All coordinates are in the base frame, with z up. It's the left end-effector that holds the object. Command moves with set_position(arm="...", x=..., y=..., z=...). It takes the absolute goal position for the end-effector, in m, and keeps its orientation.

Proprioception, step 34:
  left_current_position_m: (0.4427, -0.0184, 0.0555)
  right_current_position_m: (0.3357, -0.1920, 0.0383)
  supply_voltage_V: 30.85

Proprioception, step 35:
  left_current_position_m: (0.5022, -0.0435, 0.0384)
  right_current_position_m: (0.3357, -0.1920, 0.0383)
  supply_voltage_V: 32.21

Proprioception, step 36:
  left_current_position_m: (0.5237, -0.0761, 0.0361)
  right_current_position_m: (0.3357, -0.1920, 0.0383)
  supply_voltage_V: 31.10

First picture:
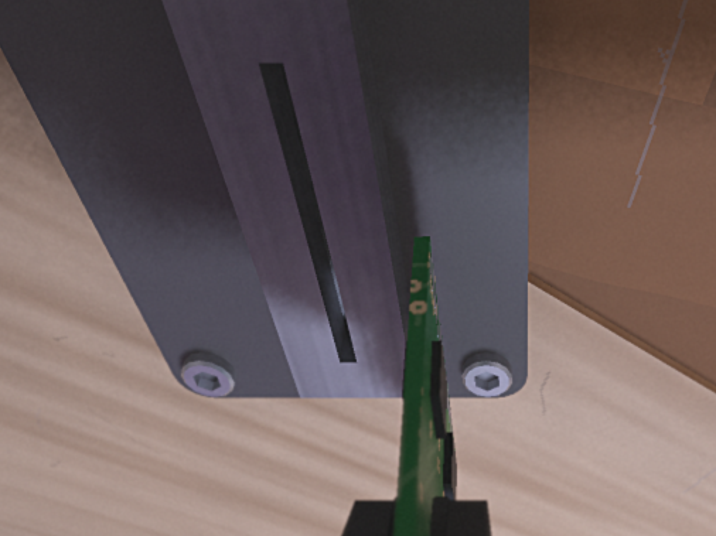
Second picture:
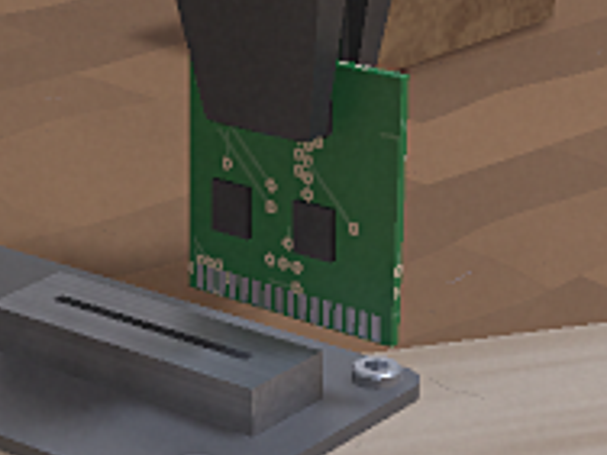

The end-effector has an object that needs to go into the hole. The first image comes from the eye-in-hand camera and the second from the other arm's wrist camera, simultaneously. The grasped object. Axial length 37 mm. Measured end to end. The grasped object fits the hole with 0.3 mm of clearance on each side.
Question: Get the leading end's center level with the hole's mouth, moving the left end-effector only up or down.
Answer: set_position(arm="left", x=0.5237, y=-0.0761, z=0.0345)
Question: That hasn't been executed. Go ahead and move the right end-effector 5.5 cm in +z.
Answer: set_position(arm="right", x=0.3357, y=-0.1920, z=0.0933)
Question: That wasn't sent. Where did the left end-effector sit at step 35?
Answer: (0.5022, -0.0435, 0.0384)
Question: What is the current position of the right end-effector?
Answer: (0.3357, -0.1920, 0.0383)
